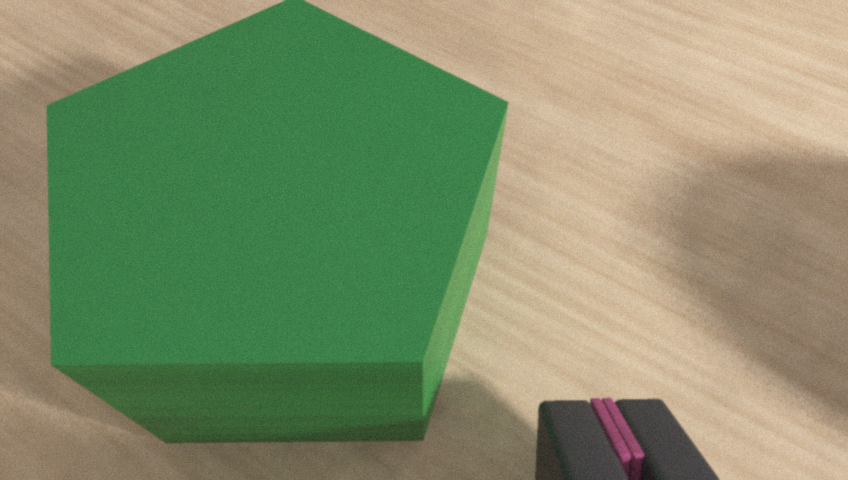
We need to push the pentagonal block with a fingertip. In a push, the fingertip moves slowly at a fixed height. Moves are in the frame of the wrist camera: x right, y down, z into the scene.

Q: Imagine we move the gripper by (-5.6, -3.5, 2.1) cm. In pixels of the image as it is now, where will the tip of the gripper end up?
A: (298, 244)

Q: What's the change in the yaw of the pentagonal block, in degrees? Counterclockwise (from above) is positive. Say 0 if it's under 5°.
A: 0
